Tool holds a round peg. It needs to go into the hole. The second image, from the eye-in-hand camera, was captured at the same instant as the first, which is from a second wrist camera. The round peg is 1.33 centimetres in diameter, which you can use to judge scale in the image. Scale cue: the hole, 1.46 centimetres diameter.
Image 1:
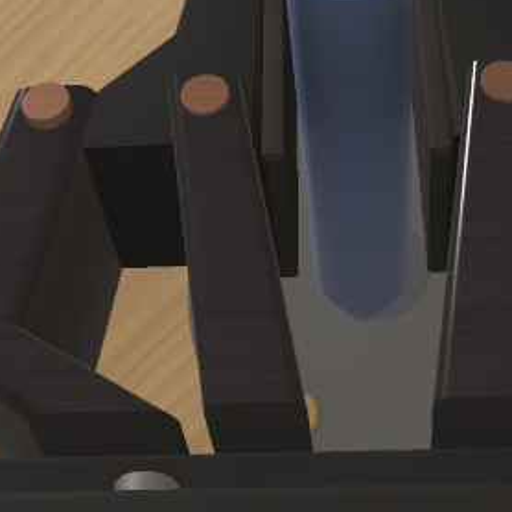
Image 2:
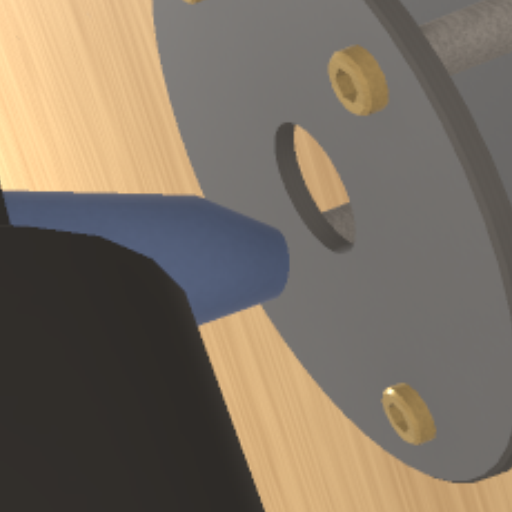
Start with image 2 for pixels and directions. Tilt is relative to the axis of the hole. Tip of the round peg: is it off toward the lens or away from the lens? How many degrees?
Away from the lens, 11°
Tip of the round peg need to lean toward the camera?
Yes
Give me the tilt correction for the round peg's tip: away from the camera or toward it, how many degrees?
Toward the camera, 11°
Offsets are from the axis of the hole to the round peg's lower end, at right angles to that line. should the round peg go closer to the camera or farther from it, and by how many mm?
farther from the camera, 3 mm
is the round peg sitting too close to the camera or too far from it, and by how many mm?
too close to the camera, 3 mm
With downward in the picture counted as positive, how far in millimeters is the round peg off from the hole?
+5 mm
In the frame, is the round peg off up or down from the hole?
down
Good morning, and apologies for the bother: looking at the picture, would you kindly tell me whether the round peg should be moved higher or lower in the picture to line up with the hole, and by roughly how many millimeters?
Higher, by 5 mm
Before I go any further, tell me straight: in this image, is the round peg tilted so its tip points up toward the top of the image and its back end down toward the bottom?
No
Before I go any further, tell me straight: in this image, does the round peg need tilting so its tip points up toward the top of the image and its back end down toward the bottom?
Yes
